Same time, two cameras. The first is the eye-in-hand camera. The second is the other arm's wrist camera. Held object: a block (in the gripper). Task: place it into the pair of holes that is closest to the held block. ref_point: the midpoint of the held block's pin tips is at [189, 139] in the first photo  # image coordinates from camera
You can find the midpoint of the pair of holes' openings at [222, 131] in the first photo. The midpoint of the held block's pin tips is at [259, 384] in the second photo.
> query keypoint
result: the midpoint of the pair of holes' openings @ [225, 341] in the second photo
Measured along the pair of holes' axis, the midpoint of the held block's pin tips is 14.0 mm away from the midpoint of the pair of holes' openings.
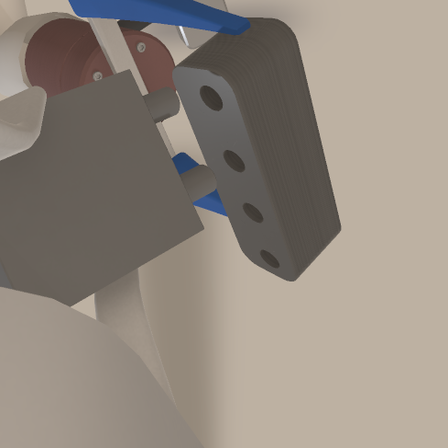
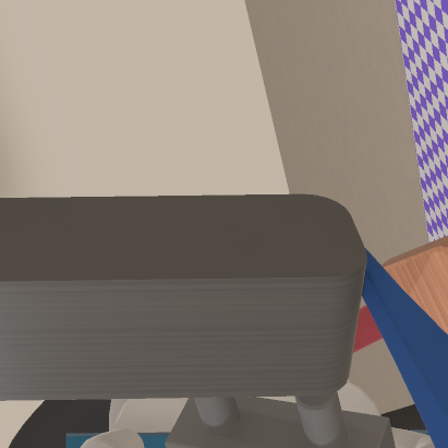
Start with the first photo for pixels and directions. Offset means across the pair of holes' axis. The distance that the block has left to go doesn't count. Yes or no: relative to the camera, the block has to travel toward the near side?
No
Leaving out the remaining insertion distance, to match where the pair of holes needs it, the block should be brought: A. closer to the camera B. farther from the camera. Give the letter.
B
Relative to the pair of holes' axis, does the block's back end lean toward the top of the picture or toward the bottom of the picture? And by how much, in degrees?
13° up
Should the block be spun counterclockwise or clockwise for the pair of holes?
Clockwise
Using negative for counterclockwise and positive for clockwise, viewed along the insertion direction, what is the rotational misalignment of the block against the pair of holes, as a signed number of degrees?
-29°
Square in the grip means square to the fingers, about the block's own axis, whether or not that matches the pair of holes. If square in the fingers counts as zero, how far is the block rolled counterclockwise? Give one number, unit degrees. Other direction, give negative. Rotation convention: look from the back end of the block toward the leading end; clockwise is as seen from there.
29
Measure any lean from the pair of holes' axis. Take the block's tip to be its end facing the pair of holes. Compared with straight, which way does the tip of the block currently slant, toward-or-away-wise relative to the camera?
Away from the camera
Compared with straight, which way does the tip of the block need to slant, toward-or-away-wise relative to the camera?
Toward the camera
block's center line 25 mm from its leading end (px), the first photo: [119, 171]
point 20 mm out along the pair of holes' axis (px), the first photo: [178, 170]
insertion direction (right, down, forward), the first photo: [0.73, -0.61, 0.30]
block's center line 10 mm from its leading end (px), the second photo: [269, 417]
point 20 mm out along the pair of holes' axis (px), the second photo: [221, 415]
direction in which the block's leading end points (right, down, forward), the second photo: [-0.28, -0.84, -0.47]
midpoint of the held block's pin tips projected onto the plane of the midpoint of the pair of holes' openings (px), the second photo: [264, 332]
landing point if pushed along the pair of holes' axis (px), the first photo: [221, 111]
